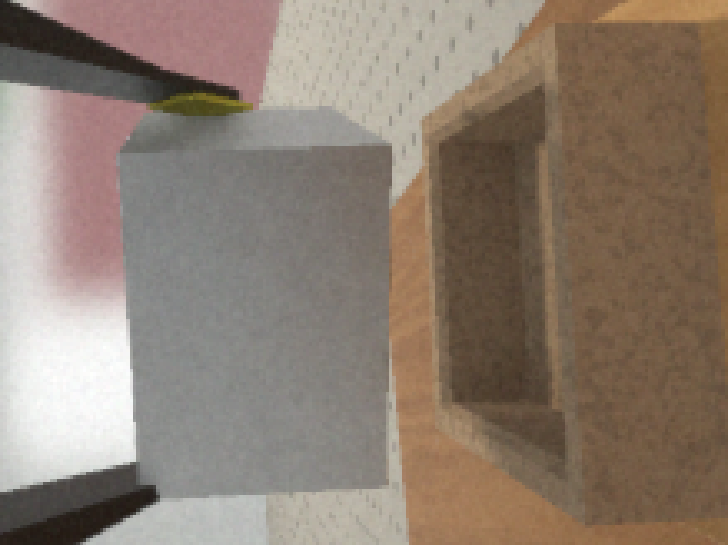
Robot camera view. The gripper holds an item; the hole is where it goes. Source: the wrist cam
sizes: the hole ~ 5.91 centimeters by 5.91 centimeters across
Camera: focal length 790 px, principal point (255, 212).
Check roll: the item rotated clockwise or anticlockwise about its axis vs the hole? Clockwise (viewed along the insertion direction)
Clockwise

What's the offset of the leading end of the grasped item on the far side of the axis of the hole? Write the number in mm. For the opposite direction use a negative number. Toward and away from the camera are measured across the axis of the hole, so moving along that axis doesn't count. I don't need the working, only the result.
5.8

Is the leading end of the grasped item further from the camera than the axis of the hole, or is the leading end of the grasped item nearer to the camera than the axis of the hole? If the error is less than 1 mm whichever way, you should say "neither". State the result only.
Further

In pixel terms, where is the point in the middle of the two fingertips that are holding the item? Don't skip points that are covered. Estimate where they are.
(234, 274)

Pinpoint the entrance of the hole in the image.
(482, 270)

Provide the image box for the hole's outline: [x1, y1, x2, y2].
[430, 79, 561, 465]

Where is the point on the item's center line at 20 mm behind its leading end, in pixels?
(253, 274)

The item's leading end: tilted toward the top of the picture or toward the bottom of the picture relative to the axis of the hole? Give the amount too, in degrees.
Up, 1 degree

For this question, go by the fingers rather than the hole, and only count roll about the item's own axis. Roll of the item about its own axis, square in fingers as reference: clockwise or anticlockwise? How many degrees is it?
Clockwise, 18 degrees
